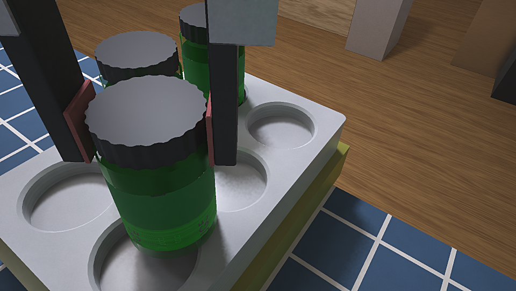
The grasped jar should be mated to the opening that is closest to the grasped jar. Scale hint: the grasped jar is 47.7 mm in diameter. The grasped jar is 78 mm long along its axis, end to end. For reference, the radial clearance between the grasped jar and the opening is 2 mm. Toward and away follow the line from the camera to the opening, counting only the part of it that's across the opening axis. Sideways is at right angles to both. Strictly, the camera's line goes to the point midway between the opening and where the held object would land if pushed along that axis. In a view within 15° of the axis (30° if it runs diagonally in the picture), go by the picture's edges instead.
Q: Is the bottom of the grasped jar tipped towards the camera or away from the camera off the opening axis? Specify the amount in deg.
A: 0 degrees
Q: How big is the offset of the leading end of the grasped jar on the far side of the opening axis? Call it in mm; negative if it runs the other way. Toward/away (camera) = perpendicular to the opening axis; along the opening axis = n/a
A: 12.7
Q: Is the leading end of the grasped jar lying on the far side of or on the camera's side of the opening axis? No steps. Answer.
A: Far side
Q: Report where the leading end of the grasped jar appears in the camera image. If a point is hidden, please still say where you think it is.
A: x=173, y=220
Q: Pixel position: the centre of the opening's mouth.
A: x=146, y=252
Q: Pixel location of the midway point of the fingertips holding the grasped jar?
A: x=156, y=146
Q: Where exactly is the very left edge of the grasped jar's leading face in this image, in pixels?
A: x=133, y=234
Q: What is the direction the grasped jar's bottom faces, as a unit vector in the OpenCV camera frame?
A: [-0.05, 0.72, 0.69]
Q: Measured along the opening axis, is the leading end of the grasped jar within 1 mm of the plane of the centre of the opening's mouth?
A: Yes
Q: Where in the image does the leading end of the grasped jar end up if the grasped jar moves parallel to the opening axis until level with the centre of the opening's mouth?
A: x=174, y=220
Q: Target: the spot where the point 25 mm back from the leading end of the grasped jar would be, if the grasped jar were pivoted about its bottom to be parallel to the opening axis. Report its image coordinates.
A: x=167, y=192
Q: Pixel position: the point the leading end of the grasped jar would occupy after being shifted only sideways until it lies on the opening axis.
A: x=146, y=252
